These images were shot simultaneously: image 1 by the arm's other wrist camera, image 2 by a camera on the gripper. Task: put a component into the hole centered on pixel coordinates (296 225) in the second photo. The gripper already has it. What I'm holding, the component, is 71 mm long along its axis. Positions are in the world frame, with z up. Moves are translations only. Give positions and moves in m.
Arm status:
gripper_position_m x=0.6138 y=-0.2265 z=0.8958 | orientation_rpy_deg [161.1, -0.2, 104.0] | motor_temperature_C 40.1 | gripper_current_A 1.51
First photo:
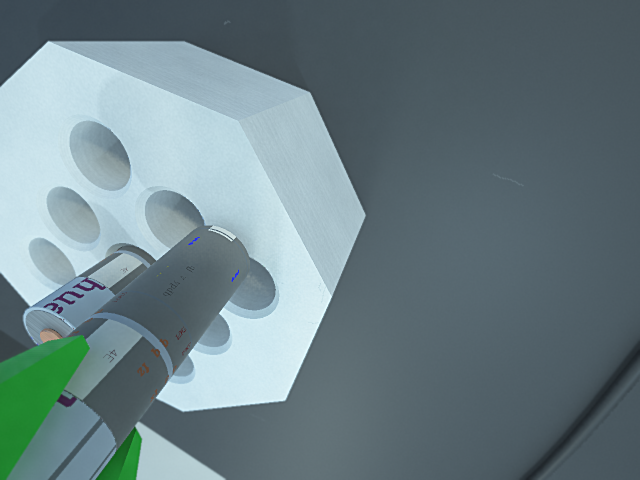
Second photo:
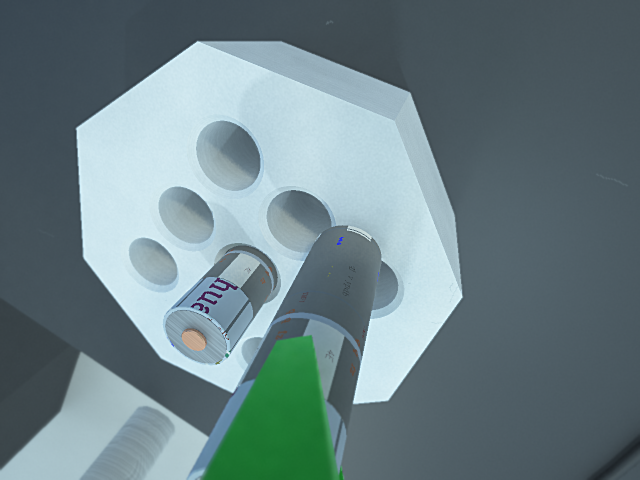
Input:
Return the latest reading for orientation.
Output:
[161.1, -0.2, 104.0]
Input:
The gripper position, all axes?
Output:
x=0.6138 y=-0.2265 z=0.8958
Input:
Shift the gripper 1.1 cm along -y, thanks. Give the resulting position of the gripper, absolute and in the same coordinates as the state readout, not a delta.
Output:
x=0.6138 y=-0.2375 z=0.8958
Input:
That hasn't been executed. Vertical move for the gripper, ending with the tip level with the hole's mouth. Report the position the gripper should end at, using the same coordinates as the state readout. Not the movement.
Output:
x=0.6138 y=-0.2265 z=0.8936
